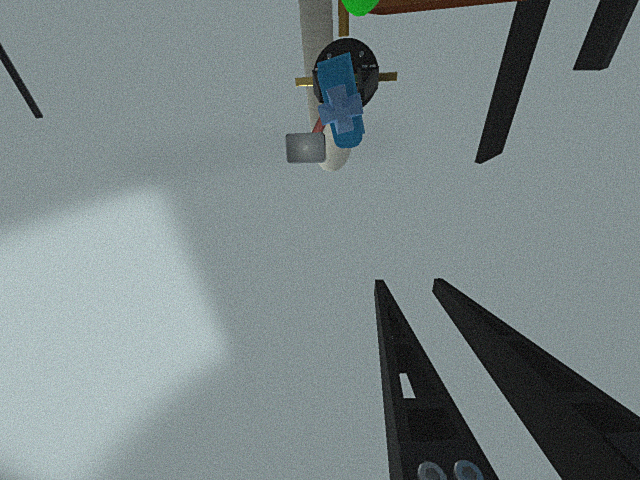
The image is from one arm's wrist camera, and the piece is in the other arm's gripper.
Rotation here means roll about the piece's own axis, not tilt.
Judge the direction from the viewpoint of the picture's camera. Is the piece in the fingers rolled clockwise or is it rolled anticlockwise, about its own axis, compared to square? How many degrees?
anticlockwise, 13°
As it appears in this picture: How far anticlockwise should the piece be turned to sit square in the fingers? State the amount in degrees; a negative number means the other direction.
-13
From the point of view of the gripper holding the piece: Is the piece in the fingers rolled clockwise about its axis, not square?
yes
